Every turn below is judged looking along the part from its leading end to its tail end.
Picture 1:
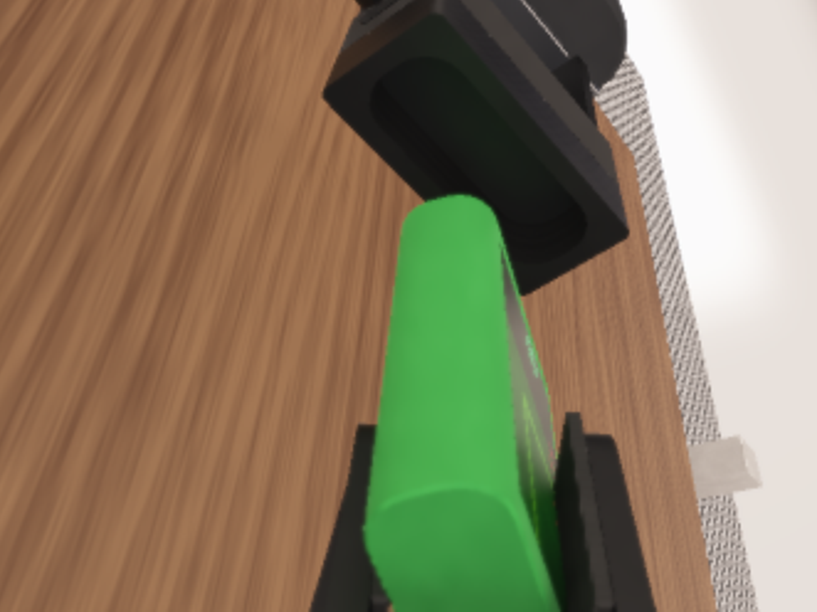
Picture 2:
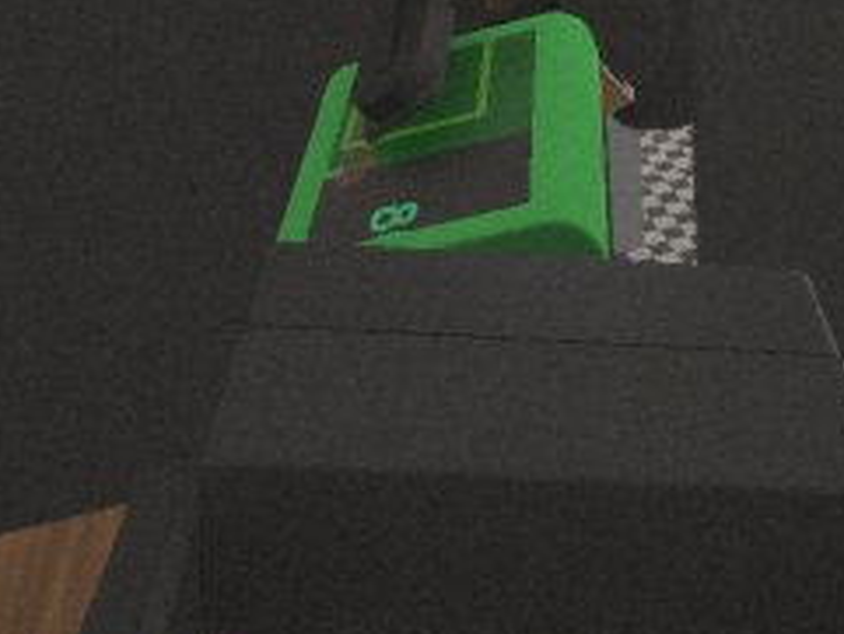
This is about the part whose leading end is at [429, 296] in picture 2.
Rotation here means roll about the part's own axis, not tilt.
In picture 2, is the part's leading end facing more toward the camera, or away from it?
toward
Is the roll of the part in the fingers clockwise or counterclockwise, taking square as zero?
clockwise
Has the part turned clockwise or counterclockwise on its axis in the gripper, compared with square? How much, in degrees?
21 degrees clockwise
